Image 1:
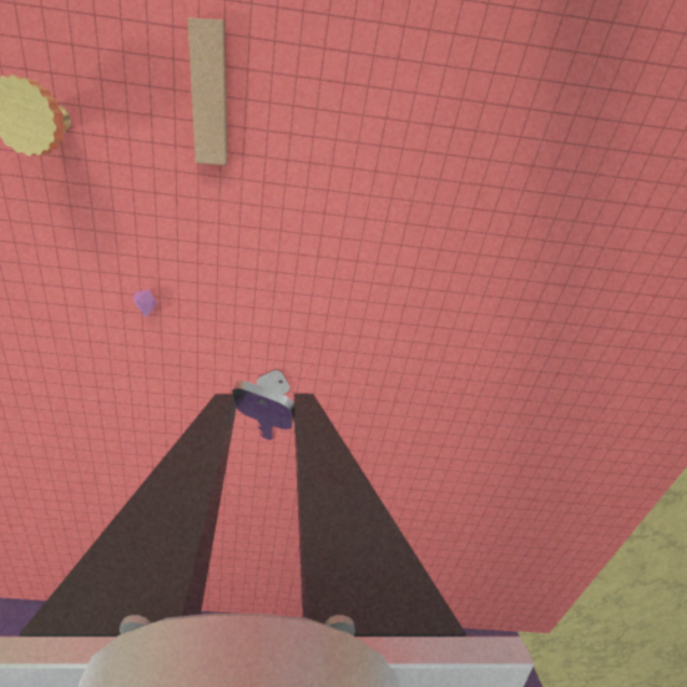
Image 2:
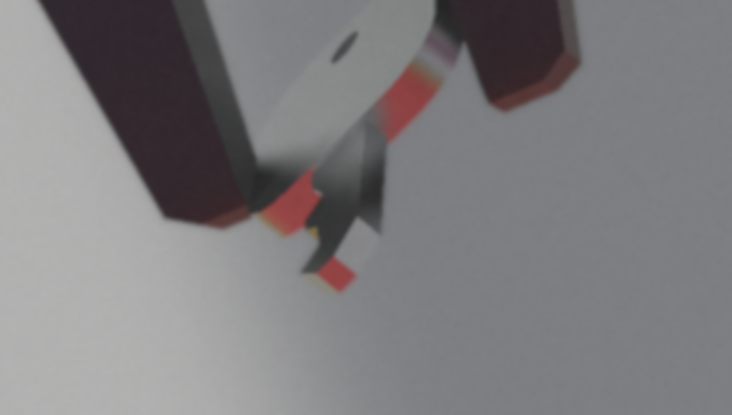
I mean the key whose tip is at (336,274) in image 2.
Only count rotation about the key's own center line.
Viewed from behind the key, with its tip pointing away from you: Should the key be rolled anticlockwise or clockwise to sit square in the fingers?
anticlockwise
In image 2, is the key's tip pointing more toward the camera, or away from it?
toward
